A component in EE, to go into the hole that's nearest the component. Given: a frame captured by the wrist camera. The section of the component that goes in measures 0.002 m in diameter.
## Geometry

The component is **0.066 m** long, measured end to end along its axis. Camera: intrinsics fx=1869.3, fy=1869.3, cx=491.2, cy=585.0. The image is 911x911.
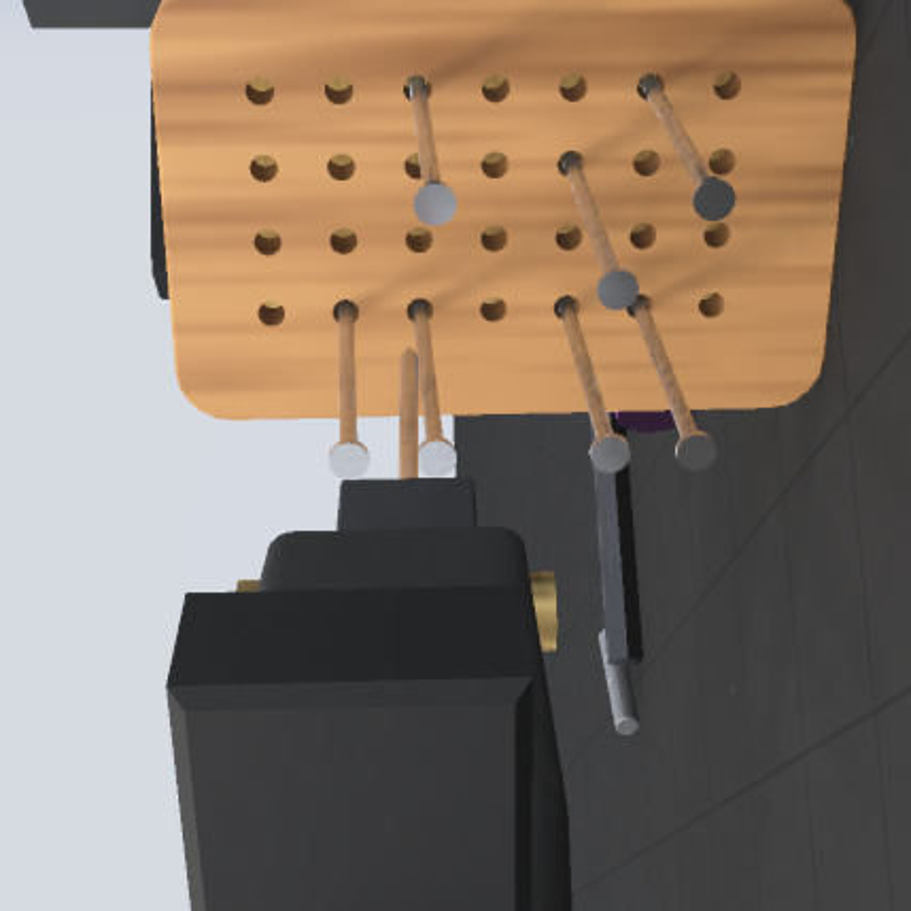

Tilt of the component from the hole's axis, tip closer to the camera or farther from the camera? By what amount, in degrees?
0 deg

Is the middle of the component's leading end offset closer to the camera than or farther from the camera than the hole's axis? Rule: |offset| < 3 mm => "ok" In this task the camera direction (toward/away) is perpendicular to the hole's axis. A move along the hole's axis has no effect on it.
ok

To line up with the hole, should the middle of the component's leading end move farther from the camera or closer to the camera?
farther
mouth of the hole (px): (419,240)
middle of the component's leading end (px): (409,348)
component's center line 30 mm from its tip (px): (408,472)
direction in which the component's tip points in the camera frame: [-0.04, -0.50, 0.87]
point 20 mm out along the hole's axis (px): (426,298)

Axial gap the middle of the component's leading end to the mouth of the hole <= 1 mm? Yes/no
no
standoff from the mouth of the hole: 38.5 mm
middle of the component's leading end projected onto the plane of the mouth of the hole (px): (397,228)
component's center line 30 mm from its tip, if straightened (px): (421,473)
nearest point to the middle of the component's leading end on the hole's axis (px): (434,361)
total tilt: 2 deg
